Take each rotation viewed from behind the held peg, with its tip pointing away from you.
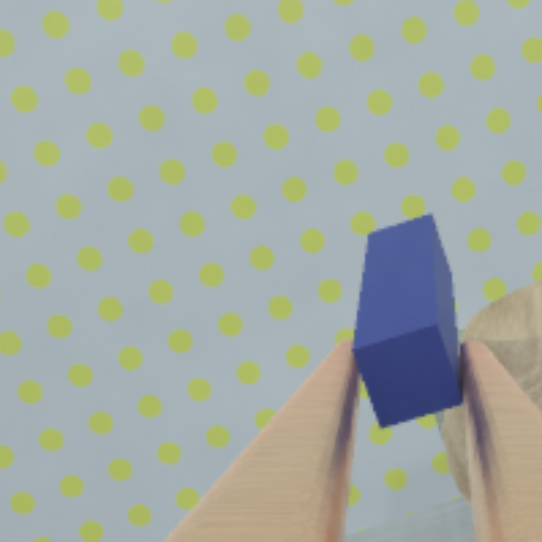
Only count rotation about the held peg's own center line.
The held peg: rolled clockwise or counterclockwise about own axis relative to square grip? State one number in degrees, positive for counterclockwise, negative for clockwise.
19
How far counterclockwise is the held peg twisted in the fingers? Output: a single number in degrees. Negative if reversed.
19
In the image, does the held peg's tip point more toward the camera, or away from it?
away
